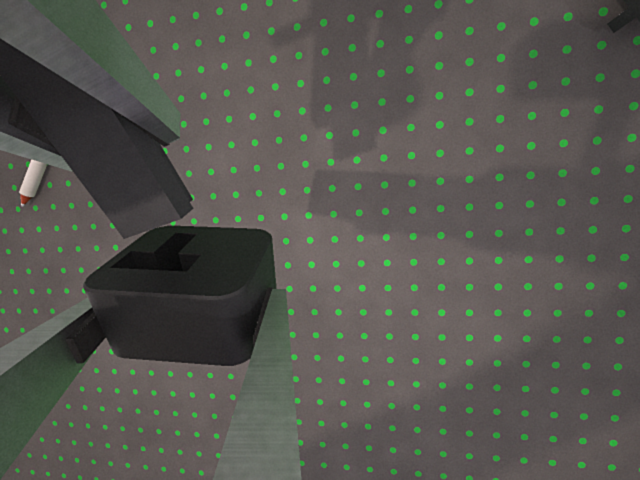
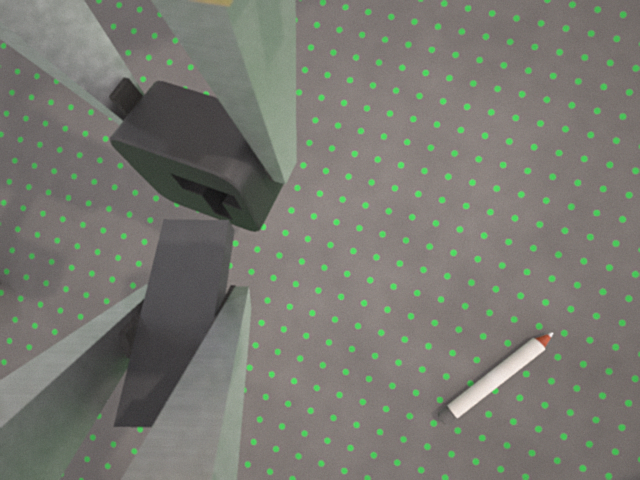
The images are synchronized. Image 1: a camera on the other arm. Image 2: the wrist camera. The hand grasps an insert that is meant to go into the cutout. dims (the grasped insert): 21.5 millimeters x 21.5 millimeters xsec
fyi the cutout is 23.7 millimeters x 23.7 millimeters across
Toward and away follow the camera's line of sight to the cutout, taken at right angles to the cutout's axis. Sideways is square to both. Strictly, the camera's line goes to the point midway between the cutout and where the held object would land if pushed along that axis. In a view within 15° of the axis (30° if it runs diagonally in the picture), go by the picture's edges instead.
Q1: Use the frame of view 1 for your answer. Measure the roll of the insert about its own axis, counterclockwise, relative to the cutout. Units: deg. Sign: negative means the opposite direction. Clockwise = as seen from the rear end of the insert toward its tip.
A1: 0
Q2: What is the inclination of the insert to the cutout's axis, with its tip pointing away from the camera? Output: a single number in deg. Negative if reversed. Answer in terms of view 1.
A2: -11
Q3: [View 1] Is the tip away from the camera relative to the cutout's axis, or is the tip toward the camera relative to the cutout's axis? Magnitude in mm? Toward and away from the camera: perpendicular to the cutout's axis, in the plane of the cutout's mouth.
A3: 5.2 mm away
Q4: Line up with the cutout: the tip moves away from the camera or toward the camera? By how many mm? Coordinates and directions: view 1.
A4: 5.2 mm toward
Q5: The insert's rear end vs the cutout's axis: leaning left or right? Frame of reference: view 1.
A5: Left
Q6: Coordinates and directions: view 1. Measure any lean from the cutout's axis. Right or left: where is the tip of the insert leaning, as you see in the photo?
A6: right
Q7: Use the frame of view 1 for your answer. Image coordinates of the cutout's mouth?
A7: (169, 249)
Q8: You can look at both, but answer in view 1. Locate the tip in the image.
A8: (170, 214)
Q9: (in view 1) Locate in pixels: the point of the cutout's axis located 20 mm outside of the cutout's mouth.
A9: (153, 190)
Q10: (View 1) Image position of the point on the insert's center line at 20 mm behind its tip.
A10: (133, 156)
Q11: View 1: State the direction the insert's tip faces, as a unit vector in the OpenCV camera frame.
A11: [0.35, 0.83, 0.43]
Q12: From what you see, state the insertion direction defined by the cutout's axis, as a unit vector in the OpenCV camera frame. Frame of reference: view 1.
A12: [0.00, 0.88, 0.47]
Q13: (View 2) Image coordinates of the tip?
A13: (207, 232)
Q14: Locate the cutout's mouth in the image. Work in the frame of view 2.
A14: (214, 202)
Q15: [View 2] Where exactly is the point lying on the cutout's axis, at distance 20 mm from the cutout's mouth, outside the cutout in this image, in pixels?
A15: (184, 251)
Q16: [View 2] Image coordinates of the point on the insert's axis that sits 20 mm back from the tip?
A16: (197, 287)
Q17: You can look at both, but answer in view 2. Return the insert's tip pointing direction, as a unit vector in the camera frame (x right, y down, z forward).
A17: [0.02, -0.92, 0.38]
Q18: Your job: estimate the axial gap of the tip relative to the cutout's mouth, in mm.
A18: 9.8
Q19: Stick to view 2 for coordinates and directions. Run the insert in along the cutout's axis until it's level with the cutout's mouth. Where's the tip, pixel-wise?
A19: (220, 210)
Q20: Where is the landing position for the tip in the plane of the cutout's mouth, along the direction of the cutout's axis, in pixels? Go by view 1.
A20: (177, 240)
